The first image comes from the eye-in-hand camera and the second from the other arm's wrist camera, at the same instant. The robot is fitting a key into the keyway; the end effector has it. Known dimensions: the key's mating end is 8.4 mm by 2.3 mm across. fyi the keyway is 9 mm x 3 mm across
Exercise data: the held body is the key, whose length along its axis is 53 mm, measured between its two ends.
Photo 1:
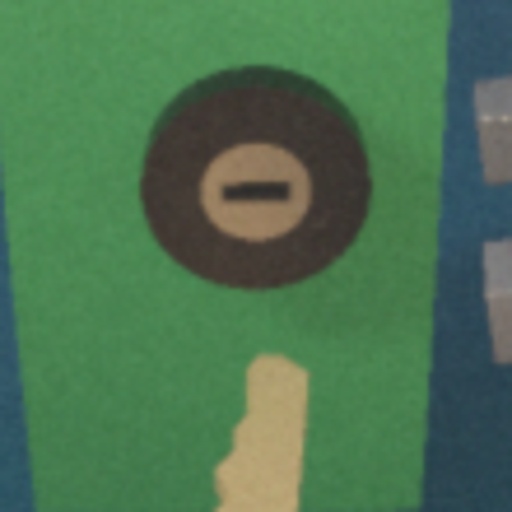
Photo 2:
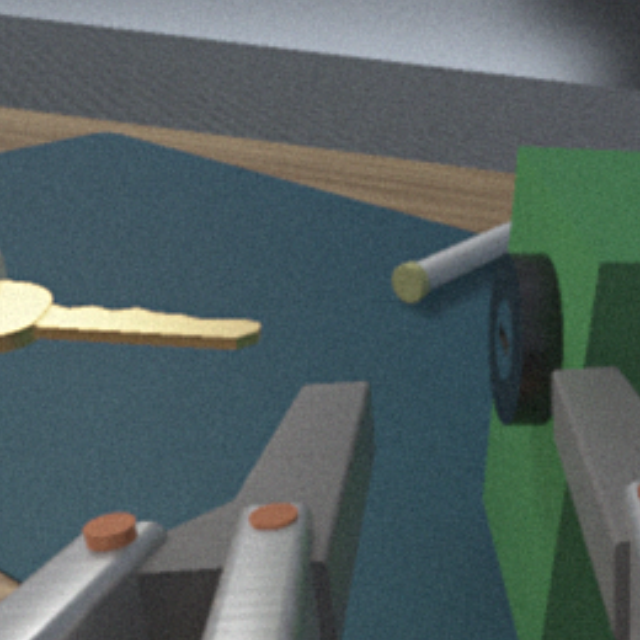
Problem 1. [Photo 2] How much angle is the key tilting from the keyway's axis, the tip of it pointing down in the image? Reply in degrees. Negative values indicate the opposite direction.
+3

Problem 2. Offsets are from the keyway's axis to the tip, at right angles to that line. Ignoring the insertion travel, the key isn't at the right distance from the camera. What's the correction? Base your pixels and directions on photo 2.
Move it farther from the camera.

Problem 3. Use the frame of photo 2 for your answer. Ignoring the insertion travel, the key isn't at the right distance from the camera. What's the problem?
It's too close to the camera.

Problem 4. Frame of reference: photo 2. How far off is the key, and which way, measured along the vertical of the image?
1 mm toward the top

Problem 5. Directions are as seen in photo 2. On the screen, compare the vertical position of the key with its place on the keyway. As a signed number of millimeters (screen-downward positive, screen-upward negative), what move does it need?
+1 mm

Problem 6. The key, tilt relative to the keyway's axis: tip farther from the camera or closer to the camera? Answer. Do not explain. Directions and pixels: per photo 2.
closer

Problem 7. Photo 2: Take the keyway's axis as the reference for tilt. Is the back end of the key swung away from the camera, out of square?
Yes
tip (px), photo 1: [270, 365]
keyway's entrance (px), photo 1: [256, 192]
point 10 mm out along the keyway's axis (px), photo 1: [257, 230]
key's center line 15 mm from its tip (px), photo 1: [259, 448]
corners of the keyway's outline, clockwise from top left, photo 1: [221, 182], [290, 181], [290, 201], [222, 202]
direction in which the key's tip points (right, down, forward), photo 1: [0.09, -0.34, 0.94]
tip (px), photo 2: [259, 333]
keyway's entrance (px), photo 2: [504, 339]
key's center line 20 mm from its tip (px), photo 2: [134, 325]
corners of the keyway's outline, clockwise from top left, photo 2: [500, 320], [509, 343], [507, 358], [498, 335]
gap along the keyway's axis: 42 mm
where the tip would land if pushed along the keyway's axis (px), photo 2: [505, 334]
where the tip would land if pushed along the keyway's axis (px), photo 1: [263, 182]

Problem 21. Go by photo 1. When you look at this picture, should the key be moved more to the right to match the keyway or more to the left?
left

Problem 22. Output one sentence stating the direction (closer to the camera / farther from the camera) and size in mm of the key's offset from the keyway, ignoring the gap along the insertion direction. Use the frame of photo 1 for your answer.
The key is 2 mm closer to the camera.
